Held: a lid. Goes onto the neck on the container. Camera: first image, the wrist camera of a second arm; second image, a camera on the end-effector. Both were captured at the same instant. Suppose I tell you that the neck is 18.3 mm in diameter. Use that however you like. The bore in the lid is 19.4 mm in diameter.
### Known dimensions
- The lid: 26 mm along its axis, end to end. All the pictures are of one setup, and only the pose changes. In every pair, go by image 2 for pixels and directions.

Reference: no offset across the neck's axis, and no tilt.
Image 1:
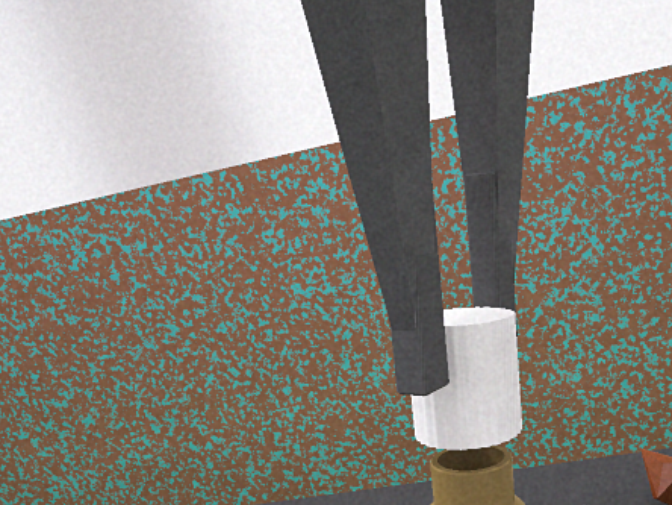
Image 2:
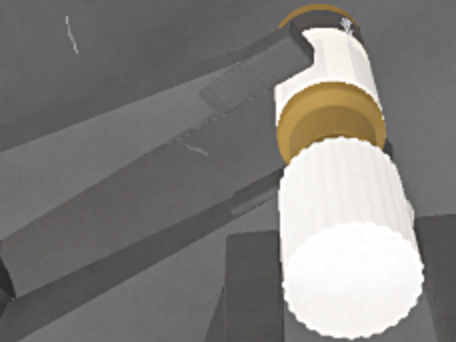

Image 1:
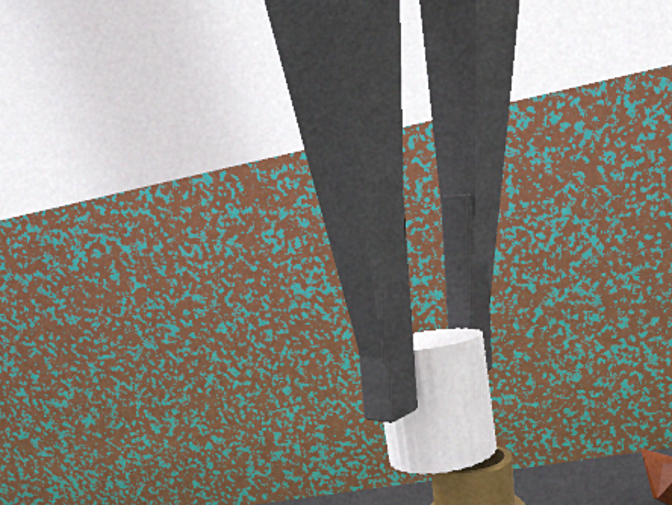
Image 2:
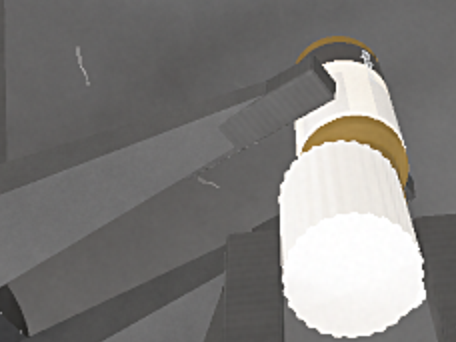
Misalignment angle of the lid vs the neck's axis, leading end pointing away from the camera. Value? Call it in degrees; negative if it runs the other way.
+3.2

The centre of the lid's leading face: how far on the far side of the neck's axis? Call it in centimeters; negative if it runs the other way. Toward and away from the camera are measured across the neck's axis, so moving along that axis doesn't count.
-0.49
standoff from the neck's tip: 0.20 cm

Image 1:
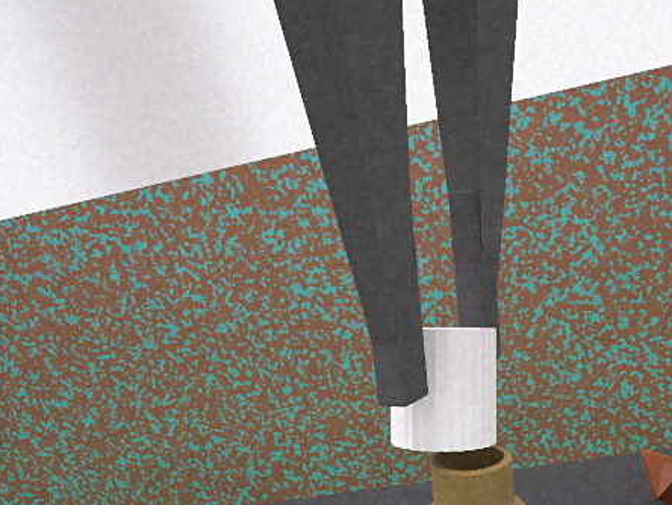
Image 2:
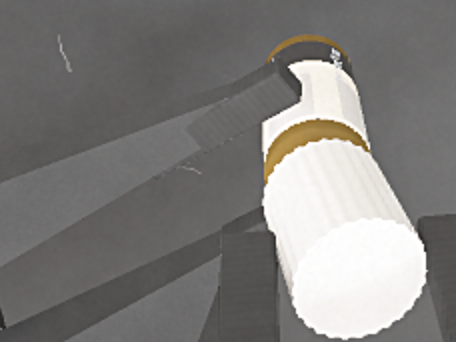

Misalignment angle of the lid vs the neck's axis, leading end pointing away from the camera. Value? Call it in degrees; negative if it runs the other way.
0.0

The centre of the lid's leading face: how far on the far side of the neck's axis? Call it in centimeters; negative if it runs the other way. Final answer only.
-0.67
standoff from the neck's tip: 0.31 cm

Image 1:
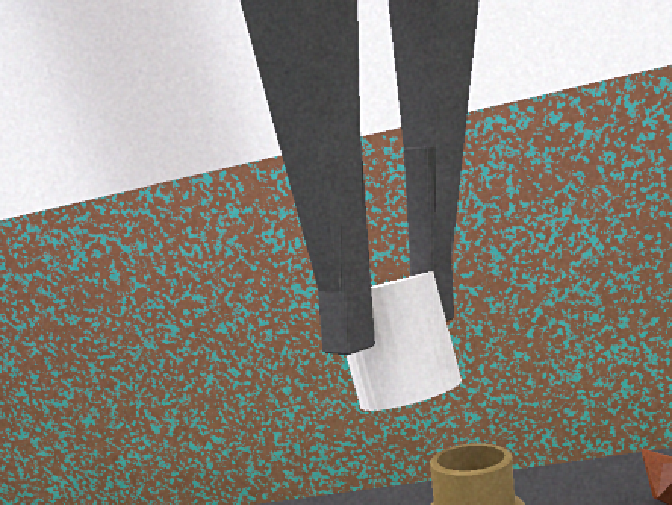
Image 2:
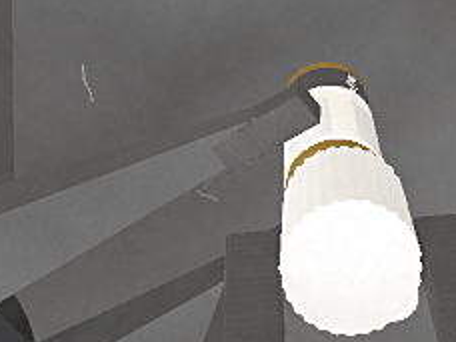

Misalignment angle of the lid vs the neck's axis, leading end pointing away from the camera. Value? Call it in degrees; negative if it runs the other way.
+10.3

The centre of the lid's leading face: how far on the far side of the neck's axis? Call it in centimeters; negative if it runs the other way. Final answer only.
-1.43
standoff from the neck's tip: 1.38 cm

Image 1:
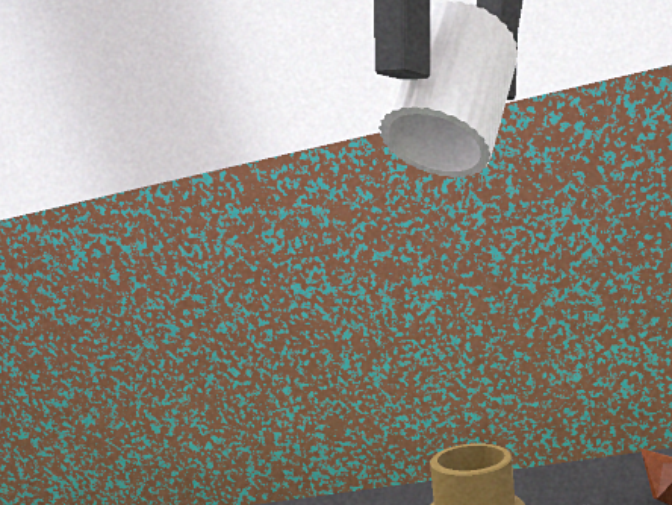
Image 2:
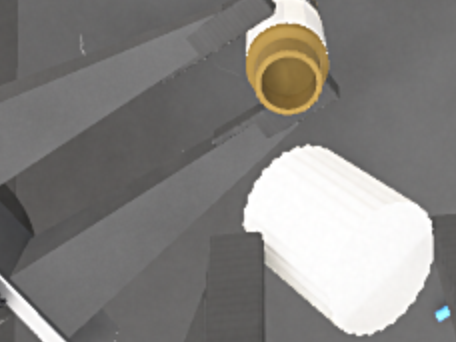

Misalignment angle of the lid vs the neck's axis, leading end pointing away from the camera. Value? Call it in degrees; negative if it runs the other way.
-3.2

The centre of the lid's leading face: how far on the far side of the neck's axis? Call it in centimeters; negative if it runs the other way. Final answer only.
-0.25
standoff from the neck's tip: 6.75 cm
